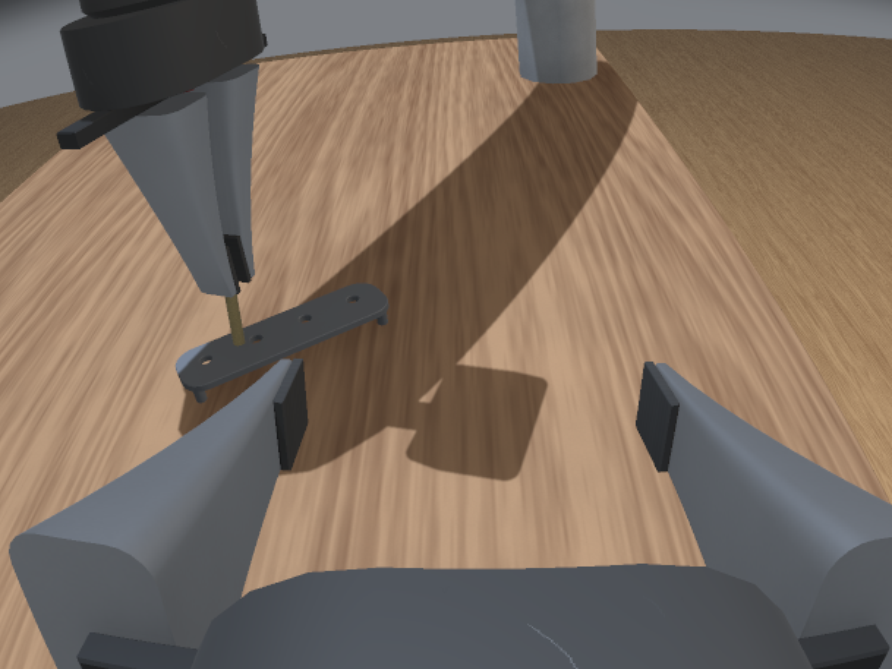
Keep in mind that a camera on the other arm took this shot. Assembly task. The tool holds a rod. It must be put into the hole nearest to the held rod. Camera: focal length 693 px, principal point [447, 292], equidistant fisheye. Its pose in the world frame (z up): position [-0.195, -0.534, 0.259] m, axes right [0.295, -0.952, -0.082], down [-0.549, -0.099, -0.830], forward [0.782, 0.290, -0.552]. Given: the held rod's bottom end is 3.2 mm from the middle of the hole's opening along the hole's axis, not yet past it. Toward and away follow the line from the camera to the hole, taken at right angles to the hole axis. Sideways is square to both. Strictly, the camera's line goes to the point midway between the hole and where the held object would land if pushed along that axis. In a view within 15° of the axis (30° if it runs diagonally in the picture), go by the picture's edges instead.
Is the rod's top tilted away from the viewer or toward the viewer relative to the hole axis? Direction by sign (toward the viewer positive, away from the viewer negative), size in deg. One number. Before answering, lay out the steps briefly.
If it were straight, the rod would be seen about 56° from end-on
It's seen about 62° from end-on
Its top leans 62 - 56 = 6° away from the viewer, so its tip points toward the viewer
Answer: -6
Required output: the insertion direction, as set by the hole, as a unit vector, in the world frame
[0.00, 0.00, -1.00]
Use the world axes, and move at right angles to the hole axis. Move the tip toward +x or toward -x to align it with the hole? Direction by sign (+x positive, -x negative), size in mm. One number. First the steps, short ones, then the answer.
Move to the right ≈ 7.5 mm, along [0.65, -0.76, 0.00]
Move away from the viewer ≈ 4.0 mm, along [0.76, 0.65, 0.00]
x: 7.5 × 0.65 + 4.0 × 0.76 = 7.9 mm
Answer: 7.9
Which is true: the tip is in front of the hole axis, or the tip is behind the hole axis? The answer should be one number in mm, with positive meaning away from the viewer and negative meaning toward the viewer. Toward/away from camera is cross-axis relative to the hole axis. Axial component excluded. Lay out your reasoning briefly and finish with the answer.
Tip at [239, 342], hole at [255, 338]
Gap along the axis ≈ 3.2 mm
Pushed straight in, it lands at [241, 348]
Its miss has a component of 5.2 px toward the viewer
Scale that way ≈ 1.29 px/mm
Offset = 5.2 / 1.29 = 4.0 mm
Answer: -4.0
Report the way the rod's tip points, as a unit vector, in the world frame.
[-0.15, 0.02, -0.99]
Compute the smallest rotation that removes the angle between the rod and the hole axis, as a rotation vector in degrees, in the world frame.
[-1, -9, 0]
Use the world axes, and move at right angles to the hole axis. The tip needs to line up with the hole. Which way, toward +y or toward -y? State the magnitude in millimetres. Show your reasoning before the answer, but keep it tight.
Move to the right ≈ 7.5 mm, along [0.65, -0.76, 0.00]
Move away from the viewer ≈ 4.0 mm, along [0.76, 0.65, 0.00]
y: 7.5 × -0.76 + 4.0 × 0.65 = -3.1 mm
Answer: -y, 3.1 mm
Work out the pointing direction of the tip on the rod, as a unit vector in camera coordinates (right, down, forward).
[0.02, 0.90, 0.43]
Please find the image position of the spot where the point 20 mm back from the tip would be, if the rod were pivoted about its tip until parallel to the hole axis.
[227, 304]
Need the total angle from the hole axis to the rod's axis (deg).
9°
